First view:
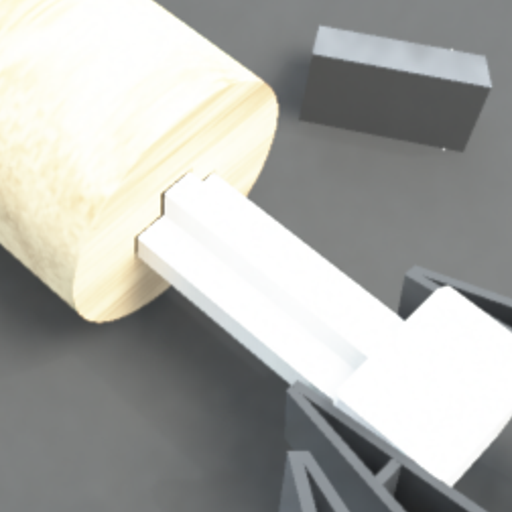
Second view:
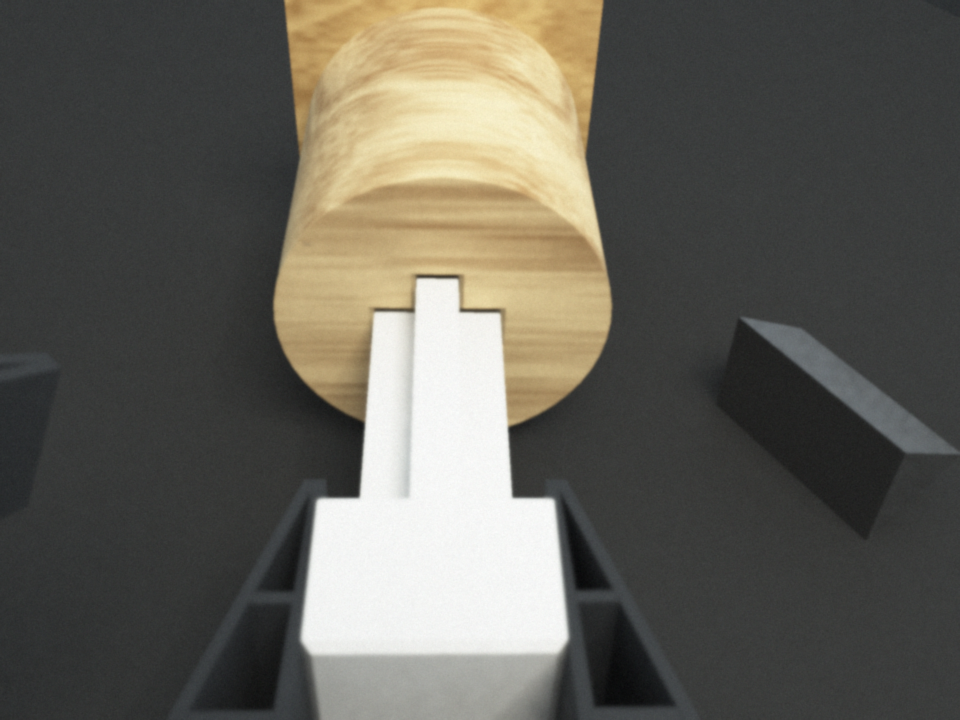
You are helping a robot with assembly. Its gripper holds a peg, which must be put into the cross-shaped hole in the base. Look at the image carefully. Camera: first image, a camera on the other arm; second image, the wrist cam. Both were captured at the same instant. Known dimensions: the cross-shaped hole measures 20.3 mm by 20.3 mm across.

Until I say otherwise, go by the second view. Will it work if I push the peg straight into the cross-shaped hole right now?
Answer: Yes. It's lined up and straight, so push it straight in.
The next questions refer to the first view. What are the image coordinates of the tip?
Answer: (176, 215)
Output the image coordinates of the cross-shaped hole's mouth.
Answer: (175, 214)
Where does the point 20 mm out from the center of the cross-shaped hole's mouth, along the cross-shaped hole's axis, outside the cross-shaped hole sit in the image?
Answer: (255, 279)
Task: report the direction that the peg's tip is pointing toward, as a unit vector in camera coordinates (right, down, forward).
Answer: [-0.71, -0.62, 0.34]
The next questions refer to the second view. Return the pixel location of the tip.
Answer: (437, 328)
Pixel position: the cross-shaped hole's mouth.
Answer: (437, 327)
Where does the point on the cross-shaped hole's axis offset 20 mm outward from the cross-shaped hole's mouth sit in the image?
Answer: (436, 415)
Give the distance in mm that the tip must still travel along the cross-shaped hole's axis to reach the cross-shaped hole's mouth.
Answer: 0.2 mm
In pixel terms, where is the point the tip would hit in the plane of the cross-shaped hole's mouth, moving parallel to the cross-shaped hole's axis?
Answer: (437, 327)
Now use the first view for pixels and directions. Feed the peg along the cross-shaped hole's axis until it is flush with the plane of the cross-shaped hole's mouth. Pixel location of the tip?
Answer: (175, 214)
